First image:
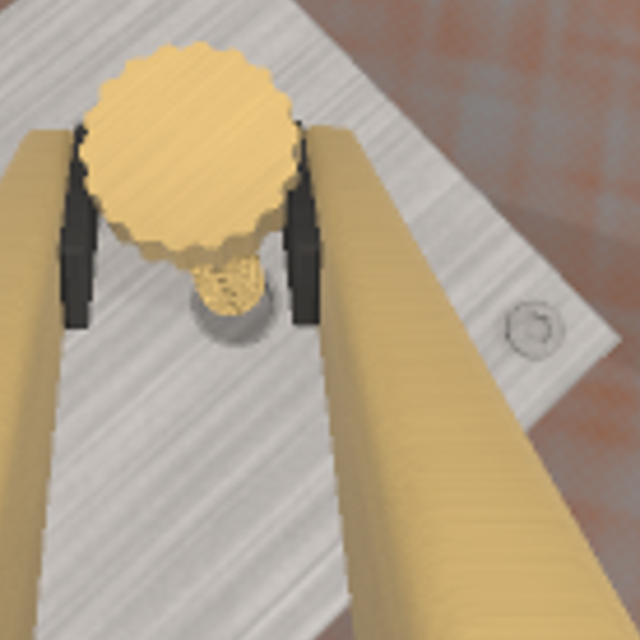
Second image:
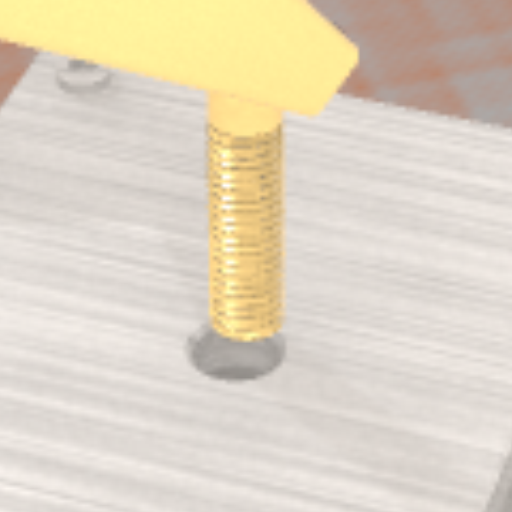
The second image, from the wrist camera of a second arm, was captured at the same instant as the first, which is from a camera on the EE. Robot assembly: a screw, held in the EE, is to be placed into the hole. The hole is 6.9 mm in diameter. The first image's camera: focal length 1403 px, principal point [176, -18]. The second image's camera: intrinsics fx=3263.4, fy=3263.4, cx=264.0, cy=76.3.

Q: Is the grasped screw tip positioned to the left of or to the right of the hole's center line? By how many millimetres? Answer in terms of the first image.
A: left, 0.5 mm
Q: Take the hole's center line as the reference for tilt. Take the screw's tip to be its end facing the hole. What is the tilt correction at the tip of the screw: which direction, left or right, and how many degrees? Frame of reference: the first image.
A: Left, 6°
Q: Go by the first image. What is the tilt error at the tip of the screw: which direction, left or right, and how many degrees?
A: Right, 6°
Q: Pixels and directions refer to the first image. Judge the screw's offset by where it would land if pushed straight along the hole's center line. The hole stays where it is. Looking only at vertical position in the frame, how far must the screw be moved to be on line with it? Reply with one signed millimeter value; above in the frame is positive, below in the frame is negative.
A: -1.3 mm
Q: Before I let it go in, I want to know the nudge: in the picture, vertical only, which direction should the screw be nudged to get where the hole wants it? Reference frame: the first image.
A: Down
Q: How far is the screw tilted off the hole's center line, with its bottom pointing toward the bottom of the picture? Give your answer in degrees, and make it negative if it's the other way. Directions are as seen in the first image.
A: 3
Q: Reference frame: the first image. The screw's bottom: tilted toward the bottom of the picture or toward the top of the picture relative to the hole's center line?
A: down
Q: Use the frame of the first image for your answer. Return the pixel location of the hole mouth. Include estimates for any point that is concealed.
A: [235, 302]
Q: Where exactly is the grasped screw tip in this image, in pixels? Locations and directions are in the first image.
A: [230, 283]
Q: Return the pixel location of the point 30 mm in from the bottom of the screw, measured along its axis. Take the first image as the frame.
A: [197, 173]
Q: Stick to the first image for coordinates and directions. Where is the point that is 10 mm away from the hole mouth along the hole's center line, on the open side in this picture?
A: [238, 279]
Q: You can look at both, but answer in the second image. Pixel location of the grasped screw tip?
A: [247, 321]
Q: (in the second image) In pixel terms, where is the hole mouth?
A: [235, 348]
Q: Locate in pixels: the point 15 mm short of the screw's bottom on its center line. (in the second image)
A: [245, 157]
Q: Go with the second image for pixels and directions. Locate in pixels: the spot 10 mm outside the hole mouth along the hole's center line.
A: [234, 248]
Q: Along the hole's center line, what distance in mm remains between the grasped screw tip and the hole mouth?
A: 1.8 mm
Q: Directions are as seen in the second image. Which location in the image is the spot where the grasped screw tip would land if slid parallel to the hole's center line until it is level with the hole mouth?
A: [247, 339]
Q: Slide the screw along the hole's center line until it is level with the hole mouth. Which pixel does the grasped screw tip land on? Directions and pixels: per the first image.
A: [230, 287]
